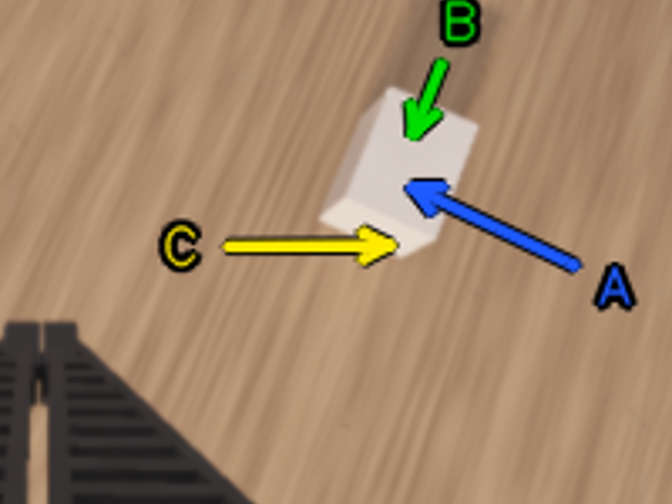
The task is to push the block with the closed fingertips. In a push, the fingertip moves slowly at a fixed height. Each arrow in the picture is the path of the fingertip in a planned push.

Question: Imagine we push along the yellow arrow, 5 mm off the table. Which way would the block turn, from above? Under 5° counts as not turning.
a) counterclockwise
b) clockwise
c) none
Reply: a
